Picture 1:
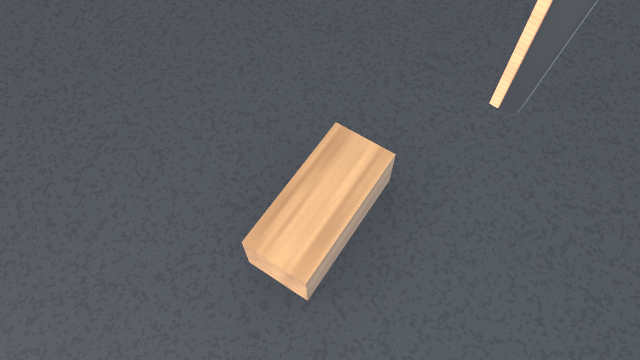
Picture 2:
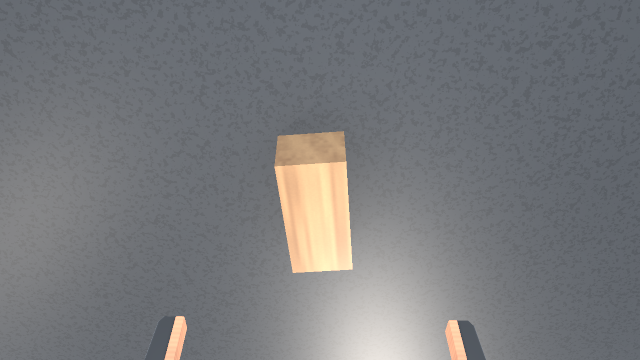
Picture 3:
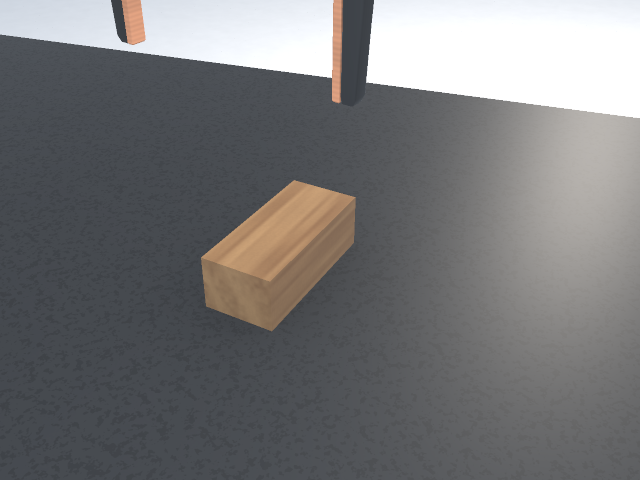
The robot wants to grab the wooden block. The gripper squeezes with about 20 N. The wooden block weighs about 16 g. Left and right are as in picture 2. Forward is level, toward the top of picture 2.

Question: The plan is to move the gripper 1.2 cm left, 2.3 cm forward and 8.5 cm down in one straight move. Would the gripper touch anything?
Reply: Yes.

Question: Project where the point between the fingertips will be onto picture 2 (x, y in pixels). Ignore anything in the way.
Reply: [283, 87]

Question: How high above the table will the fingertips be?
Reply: -0.5 cm
